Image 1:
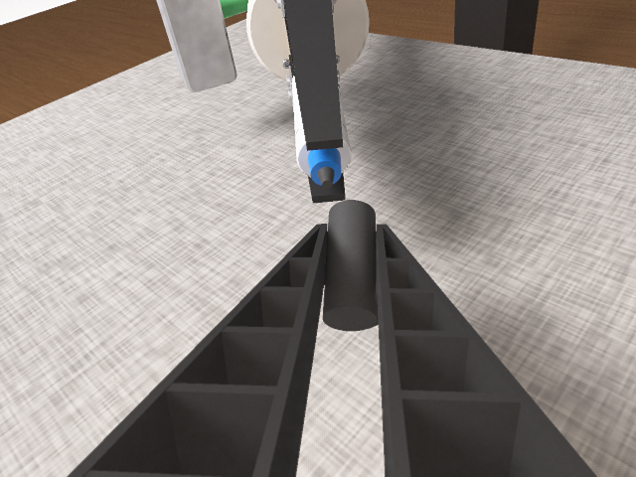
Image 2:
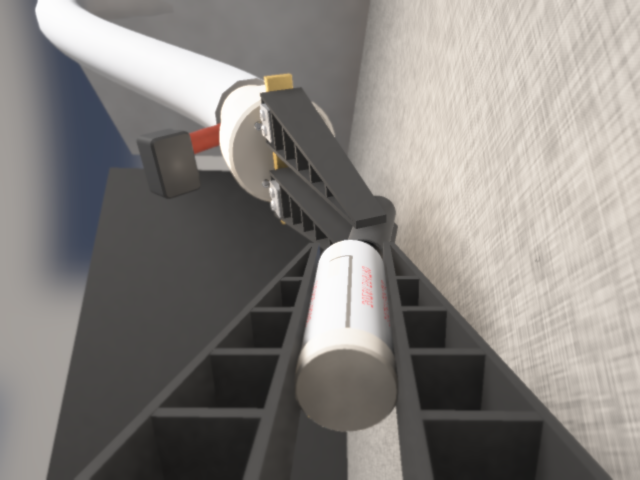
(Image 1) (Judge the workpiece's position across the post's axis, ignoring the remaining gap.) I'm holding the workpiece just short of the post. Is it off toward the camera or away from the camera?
It's off away from the camera.

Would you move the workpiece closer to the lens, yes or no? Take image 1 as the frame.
Yes

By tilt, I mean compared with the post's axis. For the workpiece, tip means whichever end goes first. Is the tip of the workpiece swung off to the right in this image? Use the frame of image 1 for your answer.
Yes.

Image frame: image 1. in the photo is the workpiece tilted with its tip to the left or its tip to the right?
right

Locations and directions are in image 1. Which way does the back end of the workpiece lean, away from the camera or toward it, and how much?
Away from the camera, 9 degrees.

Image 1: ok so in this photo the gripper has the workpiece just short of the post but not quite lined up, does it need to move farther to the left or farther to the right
farther to the left

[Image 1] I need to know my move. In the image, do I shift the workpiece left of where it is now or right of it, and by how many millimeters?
Left of it, 6.5 mm
